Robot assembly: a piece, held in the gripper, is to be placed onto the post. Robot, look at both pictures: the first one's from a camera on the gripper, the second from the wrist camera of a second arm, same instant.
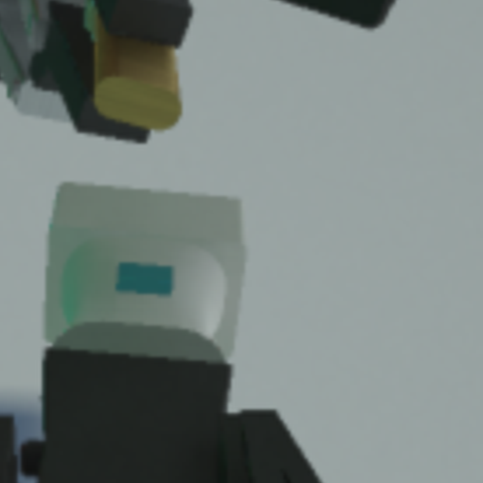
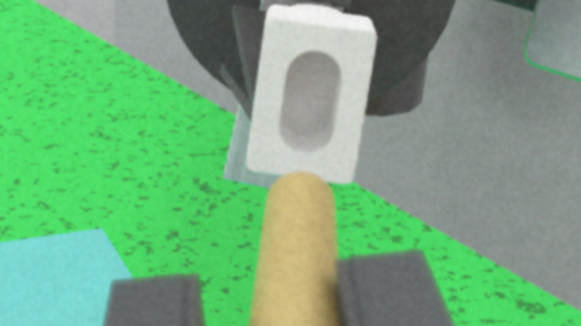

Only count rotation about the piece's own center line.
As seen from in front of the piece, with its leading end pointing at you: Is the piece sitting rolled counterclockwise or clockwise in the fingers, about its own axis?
Counterclockwise
